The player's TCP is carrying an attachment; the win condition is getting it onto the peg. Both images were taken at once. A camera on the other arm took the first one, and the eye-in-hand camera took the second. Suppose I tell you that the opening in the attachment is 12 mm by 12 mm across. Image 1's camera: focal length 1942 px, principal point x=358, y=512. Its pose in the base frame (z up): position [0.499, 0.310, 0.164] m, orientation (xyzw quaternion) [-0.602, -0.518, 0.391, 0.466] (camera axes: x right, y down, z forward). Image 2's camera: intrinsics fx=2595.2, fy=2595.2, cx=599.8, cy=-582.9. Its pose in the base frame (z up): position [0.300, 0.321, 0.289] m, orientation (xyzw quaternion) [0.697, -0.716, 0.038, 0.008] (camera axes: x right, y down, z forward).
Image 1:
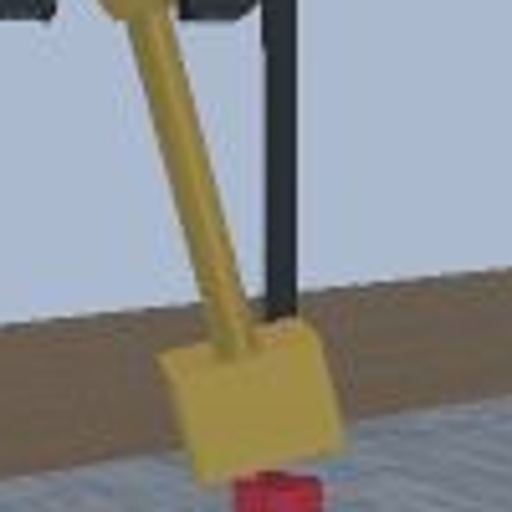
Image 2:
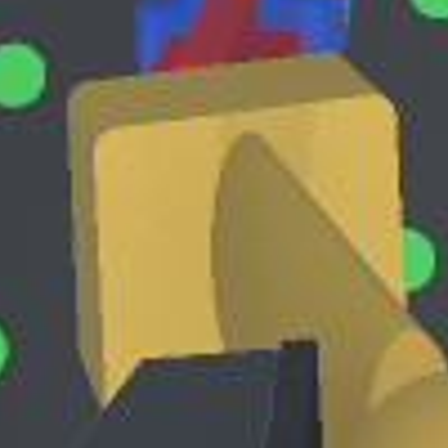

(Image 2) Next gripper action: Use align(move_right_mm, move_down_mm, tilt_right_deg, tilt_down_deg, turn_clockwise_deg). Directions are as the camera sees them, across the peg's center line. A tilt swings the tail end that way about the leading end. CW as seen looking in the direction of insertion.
align(-1.2, -3.7, -15, 0, 0)
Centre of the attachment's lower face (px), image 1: x=265, y=452
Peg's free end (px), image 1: x=277, y=480
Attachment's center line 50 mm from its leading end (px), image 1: x=161, y=71
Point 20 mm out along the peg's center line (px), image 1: x=277, y=327
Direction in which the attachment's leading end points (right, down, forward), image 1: [0.24, 0.93, 0.28]
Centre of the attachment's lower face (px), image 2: x=215, y=207
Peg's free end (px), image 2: x=201, y=143
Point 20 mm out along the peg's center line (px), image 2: x=173, y=218
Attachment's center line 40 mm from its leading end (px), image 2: x=341, y=392
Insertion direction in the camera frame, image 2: [-0.06, 0.04, 1.00]
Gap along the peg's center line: 2.9 mm
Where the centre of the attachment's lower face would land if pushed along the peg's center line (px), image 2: x=218, y=196
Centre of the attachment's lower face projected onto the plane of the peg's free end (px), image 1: x=265, y=473

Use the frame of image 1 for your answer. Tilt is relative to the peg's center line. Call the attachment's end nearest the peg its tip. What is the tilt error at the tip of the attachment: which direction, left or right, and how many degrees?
Right, 15°
